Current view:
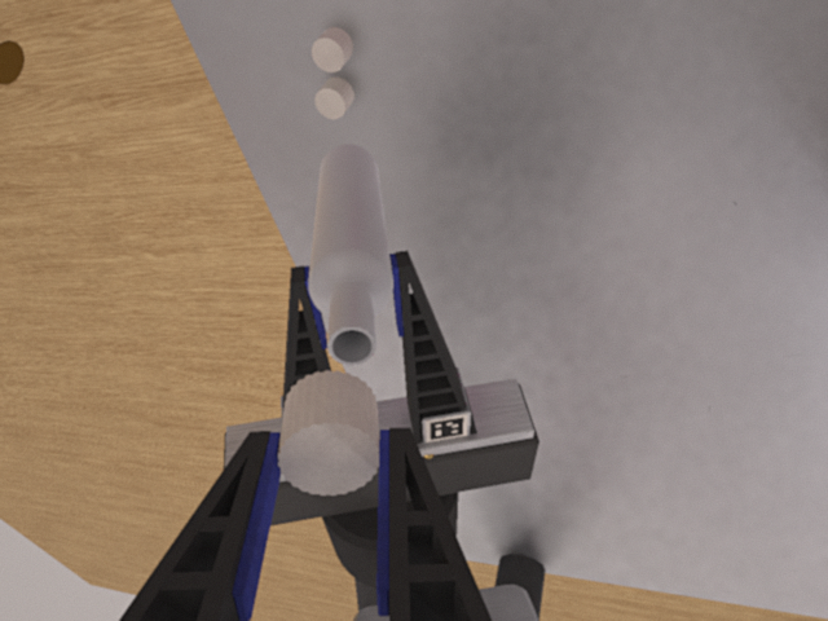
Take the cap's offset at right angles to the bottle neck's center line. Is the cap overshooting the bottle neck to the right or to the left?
left

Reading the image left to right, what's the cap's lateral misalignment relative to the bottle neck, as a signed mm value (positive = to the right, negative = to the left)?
-4.0 mm

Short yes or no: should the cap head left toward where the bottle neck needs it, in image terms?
No

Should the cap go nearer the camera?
No
